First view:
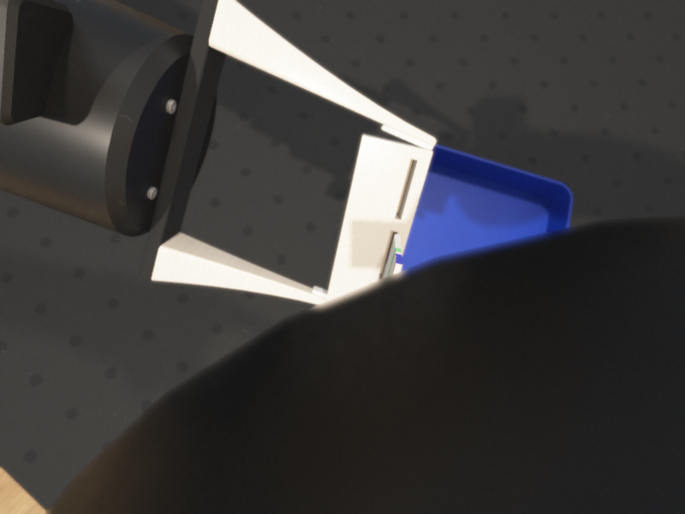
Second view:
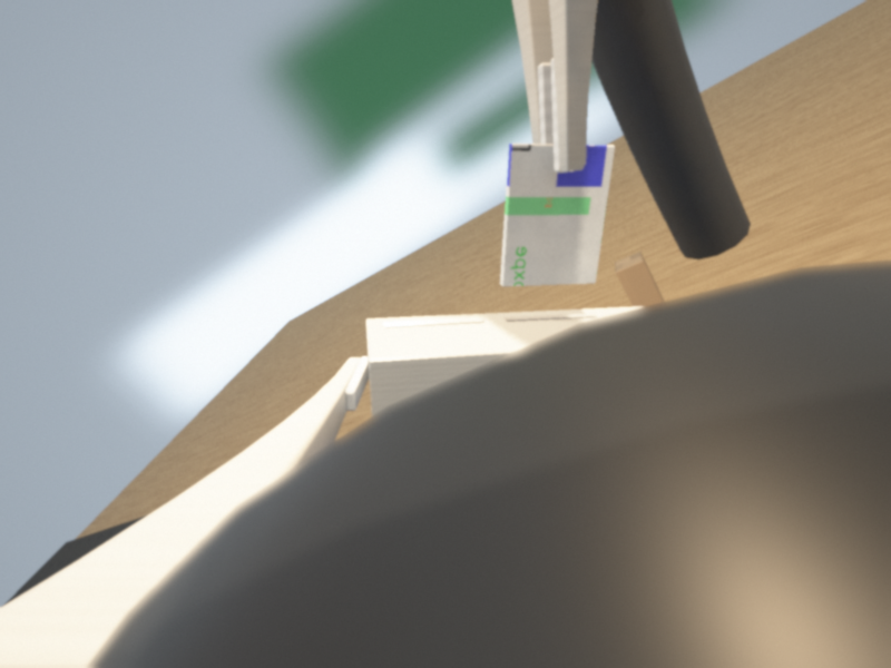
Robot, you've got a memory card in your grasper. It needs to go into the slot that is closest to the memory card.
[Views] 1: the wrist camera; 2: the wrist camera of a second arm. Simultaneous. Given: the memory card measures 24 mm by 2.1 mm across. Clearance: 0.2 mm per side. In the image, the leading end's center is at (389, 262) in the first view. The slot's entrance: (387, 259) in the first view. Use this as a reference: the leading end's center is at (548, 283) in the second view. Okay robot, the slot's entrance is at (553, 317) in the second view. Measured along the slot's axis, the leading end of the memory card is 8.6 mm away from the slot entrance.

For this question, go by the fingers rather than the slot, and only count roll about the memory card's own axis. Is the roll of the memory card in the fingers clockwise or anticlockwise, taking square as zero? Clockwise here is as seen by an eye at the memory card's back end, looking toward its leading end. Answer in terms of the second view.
clockwise

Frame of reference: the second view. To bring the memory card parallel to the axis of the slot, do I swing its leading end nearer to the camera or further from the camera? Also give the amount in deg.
nearer, 3 deg

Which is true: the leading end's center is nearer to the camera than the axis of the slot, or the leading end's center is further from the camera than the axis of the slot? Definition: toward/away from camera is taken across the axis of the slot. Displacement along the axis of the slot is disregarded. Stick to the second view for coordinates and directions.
nearer

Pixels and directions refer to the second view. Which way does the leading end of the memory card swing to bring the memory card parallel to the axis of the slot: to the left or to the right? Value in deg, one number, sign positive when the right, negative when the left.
+1
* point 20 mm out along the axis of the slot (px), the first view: (389, 278)
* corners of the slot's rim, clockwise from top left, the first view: (391, 231), (397, 233), (382, 285), (377, 283)
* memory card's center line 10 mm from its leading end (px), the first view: (389, 271)
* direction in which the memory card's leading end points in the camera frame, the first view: [0.11, -0.35, 0.93]
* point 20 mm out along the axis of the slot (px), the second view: (560, 237)
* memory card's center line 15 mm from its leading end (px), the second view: (554, 222)
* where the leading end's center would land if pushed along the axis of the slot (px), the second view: (545, 317)
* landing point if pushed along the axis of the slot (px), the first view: (388, 254)
